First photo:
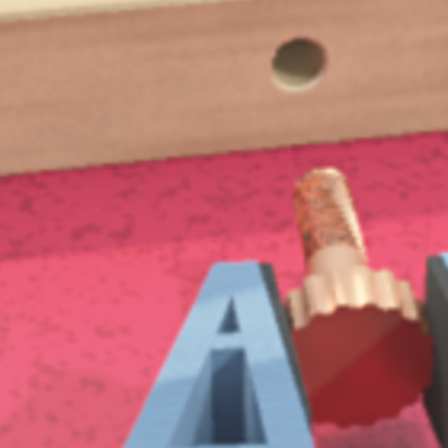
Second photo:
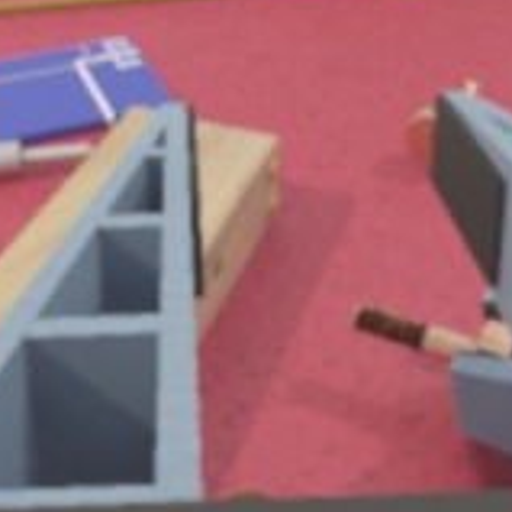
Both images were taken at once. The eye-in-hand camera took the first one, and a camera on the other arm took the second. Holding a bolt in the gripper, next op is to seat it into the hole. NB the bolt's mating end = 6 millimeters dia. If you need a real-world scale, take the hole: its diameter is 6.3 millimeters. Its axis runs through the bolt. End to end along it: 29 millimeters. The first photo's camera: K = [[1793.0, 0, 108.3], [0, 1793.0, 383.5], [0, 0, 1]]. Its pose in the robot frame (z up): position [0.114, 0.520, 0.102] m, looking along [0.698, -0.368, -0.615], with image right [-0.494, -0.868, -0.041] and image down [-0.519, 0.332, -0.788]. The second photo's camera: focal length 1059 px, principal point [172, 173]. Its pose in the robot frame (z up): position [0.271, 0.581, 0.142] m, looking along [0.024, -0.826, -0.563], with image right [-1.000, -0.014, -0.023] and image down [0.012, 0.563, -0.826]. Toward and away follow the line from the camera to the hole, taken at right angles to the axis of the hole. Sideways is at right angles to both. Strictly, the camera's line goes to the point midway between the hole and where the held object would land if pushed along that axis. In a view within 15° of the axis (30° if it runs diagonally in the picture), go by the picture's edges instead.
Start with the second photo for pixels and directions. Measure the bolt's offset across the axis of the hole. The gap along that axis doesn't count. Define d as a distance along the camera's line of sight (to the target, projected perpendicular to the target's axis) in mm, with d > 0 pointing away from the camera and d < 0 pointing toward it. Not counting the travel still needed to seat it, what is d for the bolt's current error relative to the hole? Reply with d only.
-4.2
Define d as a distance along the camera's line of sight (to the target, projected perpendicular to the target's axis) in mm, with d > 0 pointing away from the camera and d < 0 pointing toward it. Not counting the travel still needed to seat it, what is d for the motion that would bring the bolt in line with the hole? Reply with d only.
4.2
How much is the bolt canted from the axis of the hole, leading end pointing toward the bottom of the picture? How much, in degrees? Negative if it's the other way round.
-5
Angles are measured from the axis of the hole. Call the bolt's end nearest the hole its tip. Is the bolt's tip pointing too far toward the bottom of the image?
No
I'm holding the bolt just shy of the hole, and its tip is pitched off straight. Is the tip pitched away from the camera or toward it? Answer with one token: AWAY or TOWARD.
AWAY
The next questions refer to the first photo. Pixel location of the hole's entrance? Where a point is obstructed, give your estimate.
[298, 64]
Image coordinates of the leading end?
[321, 192]
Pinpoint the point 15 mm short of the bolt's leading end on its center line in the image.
[338, 276]
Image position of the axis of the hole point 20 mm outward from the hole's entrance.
[337, 151]
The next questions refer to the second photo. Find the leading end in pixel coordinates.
[357, 315]
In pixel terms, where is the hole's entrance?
[217, 271]
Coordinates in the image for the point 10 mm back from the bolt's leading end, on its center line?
[407, 332]
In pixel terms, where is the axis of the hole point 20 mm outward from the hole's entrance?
[311, 295]
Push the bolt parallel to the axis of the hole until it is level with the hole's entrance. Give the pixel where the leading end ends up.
[210, 277]
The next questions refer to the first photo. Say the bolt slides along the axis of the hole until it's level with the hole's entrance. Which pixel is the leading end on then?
[263, 54]
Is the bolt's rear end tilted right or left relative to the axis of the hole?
left
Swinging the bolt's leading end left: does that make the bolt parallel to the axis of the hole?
yes
